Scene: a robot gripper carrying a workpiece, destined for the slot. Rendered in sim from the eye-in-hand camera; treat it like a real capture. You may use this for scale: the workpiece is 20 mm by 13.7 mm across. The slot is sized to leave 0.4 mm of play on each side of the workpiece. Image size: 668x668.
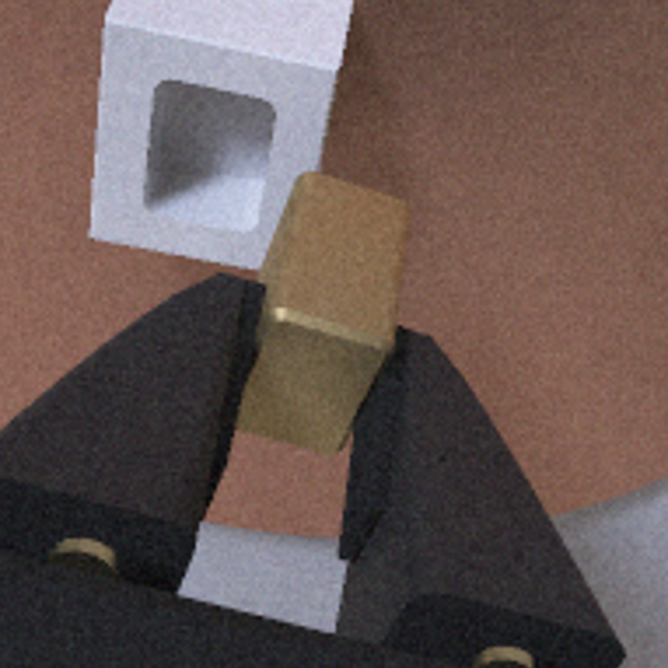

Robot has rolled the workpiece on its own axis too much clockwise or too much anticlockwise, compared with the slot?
clockwise
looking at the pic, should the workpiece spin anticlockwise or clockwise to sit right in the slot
anticlockwise
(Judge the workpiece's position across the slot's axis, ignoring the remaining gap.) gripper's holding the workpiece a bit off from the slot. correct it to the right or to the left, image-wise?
to the left
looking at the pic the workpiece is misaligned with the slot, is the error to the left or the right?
to the right
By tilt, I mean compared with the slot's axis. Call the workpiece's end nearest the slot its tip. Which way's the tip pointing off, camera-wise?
Toward the camera.
